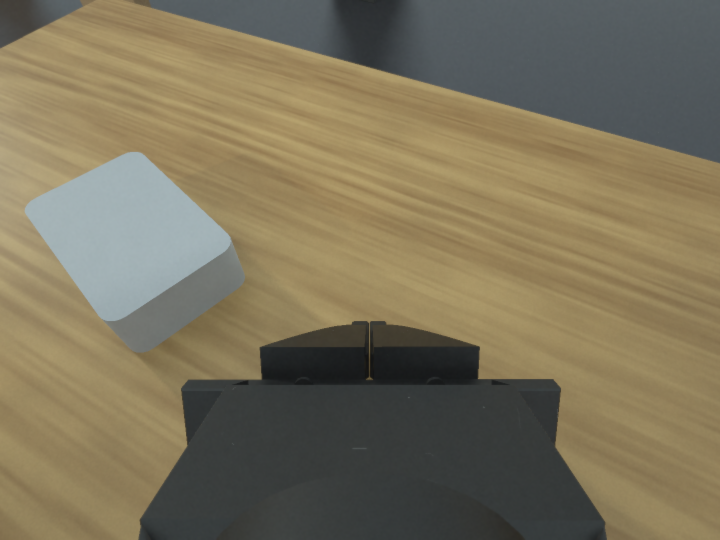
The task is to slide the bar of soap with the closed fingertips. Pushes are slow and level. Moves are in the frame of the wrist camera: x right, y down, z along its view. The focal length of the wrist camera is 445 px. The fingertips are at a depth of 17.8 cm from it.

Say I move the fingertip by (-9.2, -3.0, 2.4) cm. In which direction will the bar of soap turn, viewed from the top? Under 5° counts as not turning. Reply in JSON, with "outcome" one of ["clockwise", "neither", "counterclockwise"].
{"outcome": "neither"}

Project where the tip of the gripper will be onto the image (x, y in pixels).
(166, 259)

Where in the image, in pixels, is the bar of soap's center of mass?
(137, 243)

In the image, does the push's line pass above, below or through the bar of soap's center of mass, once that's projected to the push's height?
Through it

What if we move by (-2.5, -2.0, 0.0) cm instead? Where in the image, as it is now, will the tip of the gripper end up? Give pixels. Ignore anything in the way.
(305, 280)

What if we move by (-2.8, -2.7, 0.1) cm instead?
(298, 263)

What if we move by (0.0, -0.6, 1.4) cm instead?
(368, 312)
